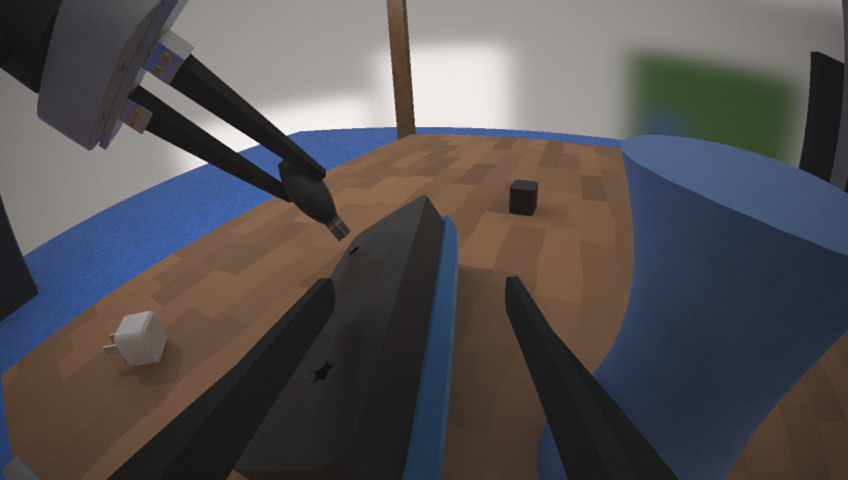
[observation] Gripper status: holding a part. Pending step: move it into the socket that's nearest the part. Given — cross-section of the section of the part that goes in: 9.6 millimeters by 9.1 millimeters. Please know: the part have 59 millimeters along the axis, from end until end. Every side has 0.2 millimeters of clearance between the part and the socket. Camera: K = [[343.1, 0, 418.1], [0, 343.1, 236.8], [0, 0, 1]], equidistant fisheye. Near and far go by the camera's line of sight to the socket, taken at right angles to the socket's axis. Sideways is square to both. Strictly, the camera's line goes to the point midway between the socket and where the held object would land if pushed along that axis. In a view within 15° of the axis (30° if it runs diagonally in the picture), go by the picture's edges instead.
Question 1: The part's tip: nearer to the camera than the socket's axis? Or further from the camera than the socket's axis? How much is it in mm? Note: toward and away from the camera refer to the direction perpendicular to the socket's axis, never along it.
Unclear from this view: somewhere between 8 mm nearer and 3 mm further. I'd look again from closer, or from another side.
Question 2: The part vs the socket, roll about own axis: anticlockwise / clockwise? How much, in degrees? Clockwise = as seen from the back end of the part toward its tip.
Can't tell exactly from this view: somewhere between 17 deg clockwise and 13 deg anticlockwise. A closer look or another angle would help.
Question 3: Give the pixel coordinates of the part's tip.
(344, 236)
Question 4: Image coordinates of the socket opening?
(353, 250)
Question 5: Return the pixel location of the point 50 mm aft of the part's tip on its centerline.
(292, 171)
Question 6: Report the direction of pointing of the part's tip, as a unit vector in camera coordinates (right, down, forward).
[0.58, 0.76, 0.29]
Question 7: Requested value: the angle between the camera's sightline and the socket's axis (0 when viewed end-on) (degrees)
76 deg
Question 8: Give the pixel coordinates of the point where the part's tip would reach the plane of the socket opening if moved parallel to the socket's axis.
(355, 249)
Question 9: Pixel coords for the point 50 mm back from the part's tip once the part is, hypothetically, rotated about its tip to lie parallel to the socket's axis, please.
(293, 170)
